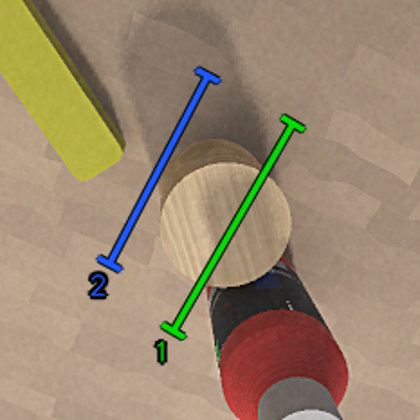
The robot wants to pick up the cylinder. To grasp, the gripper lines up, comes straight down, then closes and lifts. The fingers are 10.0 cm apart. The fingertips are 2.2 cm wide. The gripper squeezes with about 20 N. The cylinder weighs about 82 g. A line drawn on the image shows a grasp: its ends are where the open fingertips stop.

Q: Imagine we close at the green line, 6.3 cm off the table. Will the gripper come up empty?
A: Yes.
